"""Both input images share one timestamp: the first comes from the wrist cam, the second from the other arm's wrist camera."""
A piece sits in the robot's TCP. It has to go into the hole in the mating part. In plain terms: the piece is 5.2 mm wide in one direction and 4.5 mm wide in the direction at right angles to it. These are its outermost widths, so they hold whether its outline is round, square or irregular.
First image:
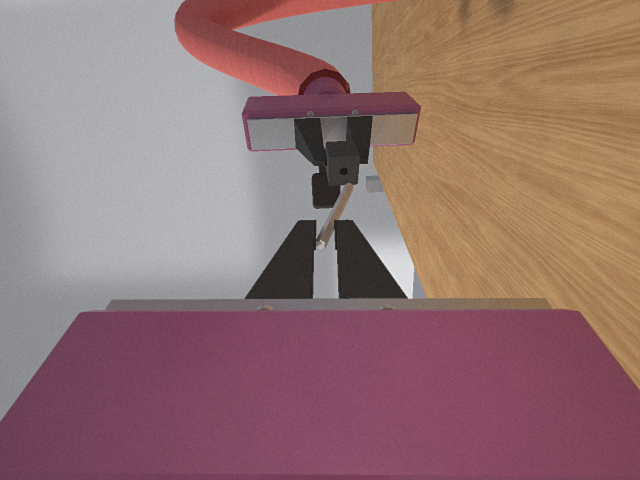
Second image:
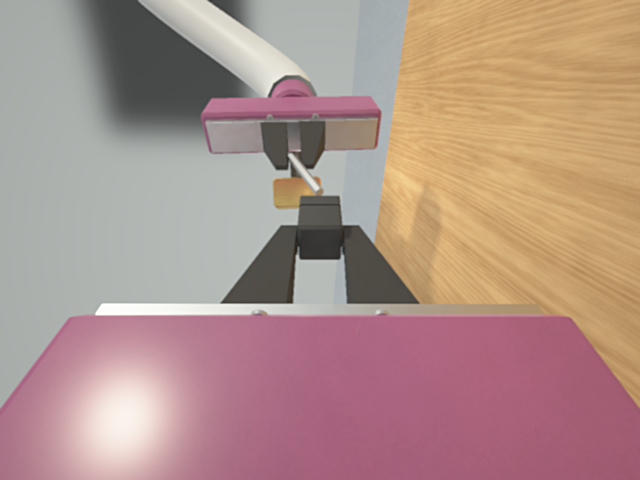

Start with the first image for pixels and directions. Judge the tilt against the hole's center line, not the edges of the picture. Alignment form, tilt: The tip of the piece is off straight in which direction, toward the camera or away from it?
The tip is off straight by 7° away from the camera.

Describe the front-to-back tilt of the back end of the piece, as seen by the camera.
Leaning toward the camera

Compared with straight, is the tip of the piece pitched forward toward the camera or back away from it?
The tip is pitched back away from the camera.

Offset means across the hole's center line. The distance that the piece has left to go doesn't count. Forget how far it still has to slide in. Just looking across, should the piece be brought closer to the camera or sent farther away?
farther away

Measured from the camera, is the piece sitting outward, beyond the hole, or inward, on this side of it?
Inward

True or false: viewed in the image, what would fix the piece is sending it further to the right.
False

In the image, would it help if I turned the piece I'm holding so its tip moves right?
No
